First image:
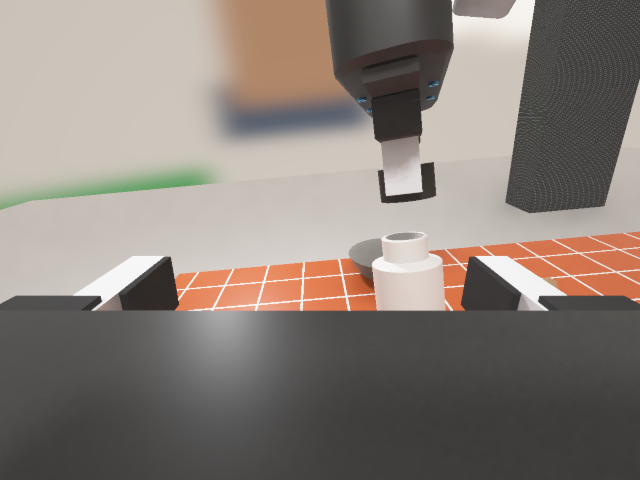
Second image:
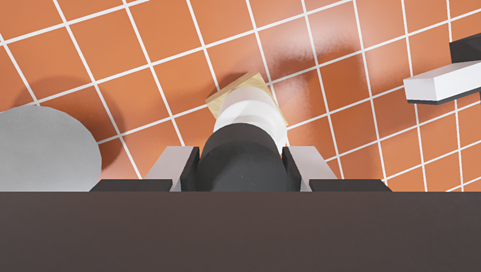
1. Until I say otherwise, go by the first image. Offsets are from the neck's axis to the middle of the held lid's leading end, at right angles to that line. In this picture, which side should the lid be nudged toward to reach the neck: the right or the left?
It should be nudged toward the left.
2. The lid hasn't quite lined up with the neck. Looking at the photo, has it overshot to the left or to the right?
It has overshot to the right.
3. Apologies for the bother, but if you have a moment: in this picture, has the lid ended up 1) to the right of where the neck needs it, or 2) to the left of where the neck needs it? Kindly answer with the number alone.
1
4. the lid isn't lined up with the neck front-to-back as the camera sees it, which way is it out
back, away from the camera
